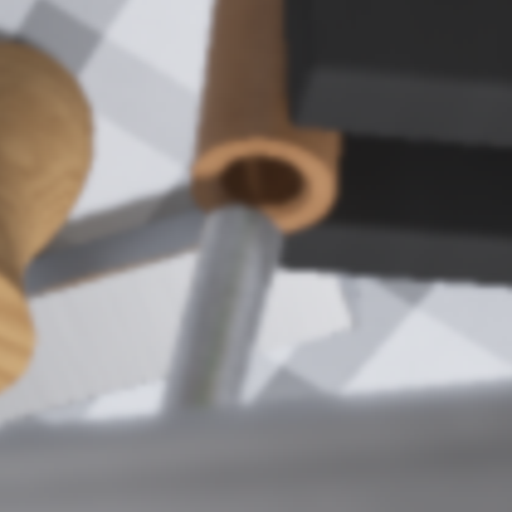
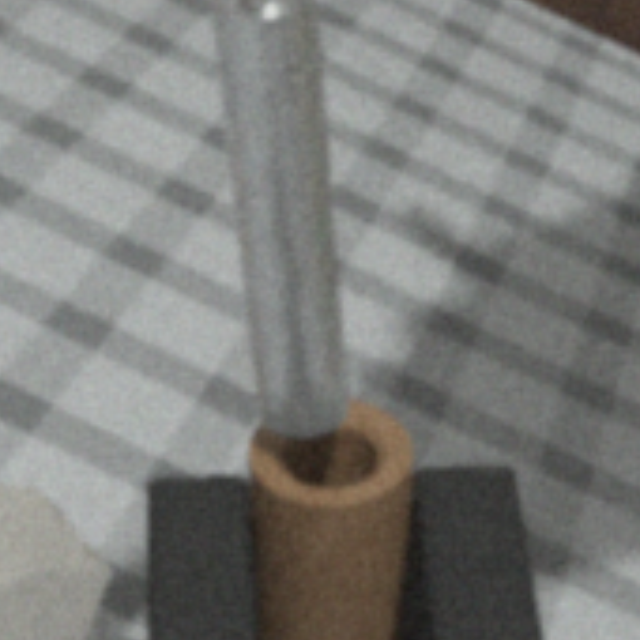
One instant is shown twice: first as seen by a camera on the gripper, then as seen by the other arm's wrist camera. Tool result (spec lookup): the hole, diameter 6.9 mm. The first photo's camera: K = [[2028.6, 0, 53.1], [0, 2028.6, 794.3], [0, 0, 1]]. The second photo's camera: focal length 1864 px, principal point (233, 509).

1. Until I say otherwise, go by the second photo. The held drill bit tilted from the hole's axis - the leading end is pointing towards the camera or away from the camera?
towards
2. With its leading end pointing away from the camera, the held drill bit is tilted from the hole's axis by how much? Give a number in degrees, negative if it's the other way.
-5.9
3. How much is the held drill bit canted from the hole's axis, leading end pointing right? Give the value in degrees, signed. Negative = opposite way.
4.5
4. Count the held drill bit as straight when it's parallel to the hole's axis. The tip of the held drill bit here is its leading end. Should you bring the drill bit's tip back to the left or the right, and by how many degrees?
The left, 4.5°
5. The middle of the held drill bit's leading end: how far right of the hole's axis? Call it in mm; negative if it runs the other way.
-1.8
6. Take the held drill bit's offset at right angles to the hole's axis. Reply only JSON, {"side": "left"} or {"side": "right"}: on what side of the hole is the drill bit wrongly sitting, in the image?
{"side": "left"}
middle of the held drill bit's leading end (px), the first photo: (246, 225)
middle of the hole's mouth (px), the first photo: (261, 187)
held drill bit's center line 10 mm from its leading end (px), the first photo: (219, 332)
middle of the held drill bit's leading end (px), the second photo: (304, 418)
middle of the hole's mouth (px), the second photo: (330, 450)
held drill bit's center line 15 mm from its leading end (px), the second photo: (285, 227)
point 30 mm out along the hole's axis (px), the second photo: (333, 67)
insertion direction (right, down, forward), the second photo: [0.03, 0.74, 0.67]
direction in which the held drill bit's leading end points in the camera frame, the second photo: [0.10, 0.80, 0.59]
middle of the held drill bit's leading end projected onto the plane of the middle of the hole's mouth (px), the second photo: (304, 445)
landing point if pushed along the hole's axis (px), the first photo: (248, 199)
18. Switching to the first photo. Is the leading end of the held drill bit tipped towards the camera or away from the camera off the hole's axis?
towards
